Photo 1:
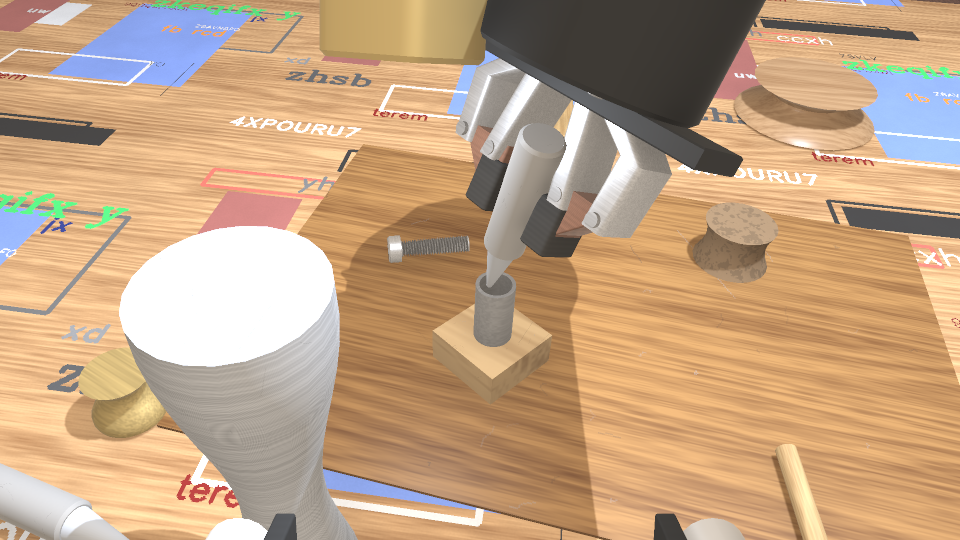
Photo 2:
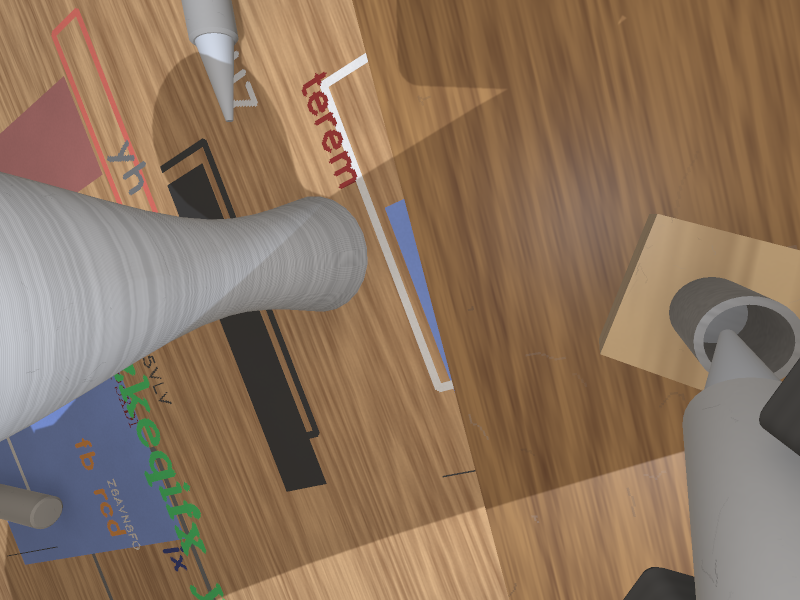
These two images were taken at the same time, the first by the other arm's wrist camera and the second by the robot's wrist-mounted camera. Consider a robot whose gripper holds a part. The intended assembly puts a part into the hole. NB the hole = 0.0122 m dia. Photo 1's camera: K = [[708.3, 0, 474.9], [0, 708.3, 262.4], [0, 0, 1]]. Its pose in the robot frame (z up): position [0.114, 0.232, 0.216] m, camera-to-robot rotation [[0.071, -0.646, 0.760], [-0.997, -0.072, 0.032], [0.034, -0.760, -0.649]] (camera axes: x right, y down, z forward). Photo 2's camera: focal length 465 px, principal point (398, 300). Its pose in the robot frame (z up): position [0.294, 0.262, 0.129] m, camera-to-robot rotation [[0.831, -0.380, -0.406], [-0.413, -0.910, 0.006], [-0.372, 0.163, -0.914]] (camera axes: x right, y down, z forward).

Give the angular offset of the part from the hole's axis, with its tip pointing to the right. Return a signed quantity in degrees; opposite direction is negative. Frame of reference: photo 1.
-10

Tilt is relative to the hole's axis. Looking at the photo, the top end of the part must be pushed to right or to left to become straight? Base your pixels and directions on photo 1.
left

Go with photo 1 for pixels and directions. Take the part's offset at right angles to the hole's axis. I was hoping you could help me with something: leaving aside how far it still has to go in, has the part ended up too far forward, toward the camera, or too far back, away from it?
forward

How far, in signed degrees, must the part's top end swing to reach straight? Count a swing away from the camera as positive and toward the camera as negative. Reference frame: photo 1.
+11°

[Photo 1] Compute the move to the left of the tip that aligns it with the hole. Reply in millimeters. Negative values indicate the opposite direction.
-2.4

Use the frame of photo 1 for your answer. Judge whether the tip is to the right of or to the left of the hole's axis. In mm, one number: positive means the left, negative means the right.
+2.4

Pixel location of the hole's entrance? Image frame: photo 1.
(495, 284)

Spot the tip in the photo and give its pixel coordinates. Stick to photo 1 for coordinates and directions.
(489, 285)

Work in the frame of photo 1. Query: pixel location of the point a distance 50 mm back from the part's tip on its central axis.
(523, 192)

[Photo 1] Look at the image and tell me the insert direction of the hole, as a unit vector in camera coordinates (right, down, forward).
[-0.03, 0.76, 0.65]

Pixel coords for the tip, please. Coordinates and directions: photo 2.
(727, 335)

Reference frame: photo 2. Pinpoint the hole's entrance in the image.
(747, 342)

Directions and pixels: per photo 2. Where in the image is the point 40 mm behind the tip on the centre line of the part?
(782, 535)

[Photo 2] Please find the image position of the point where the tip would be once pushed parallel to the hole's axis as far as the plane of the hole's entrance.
(725, 333)

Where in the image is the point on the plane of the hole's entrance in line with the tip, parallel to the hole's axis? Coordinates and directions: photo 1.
(489, 288)

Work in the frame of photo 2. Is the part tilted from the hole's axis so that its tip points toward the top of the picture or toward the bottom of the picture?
up
